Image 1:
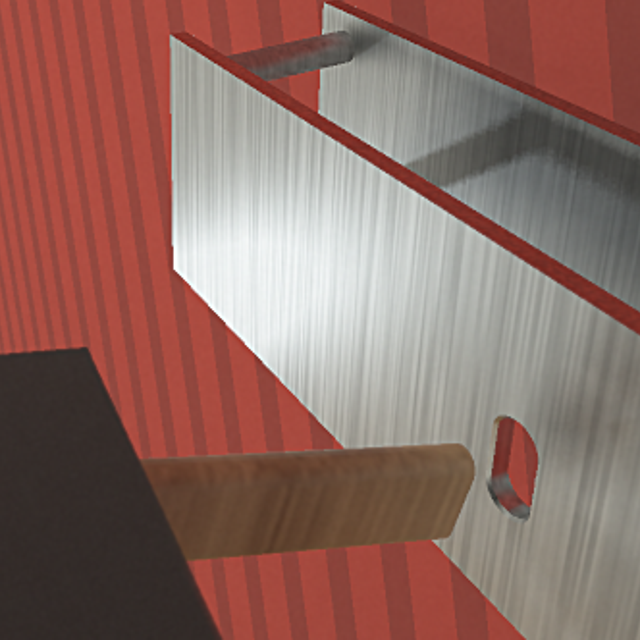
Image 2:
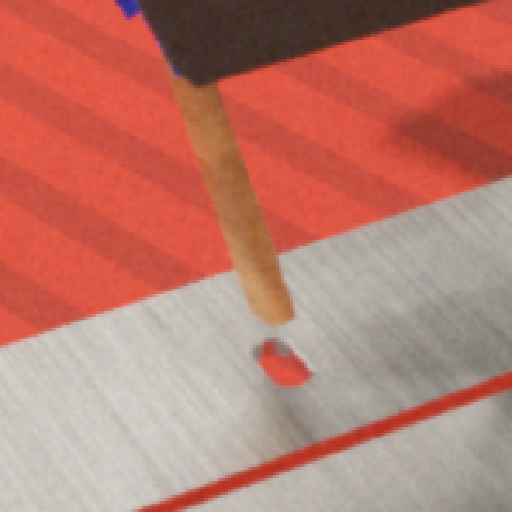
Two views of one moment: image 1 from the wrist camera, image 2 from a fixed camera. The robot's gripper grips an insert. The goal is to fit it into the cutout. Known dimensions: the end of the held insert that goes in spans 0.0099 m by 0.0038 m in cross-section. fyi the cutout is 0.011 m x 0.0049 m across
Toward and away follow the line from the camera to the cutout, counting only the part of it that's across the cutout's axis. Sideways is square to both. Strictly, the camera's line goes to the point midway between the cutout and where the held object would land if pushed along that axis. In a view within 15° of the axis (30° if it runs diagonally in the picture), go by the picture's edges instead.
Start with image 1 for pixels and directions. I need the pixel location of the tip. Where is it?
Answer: (449, 491)
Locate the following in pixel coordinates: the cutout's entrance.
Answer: (511, 469)
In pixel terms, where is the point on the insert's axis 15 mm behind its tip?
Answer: (312, 500)
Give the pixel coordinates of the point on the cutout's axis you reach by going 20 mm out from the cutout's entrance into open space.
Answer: (339, 543)
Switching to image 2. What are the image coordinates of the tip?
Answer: (273, 312)
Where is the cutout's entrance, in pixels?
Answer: (282, 361)
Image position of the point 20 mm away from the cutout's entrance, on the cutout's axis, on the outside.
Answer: (265, 227)
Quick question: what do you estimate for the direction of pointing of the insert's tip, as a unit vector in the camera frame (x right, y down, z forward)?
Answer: [0.24, 0.89, 0.39]
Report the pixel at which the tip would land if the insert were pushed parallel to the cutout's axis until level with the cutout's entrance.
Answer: (279, 360)
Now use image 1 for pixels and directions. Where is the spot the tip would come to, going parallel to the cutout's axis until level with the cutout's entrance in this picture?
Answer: (509, 465)
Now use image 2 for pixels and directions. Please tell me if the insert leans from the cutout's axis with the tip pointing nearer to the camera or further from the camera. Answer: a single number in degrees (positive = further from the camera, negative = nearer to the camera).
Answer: -12
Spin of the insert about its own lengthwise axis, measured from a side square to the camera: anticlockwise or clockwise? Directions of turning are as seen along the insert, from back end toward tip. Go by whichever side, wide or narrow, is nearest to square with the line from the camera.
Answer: Anticlockwise
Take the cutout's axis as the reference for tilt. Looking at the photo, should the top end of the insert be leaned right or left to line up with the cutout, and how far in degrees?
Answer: Right, 11°
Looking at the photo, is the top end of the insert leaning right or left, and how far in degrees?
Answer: Left, 11°
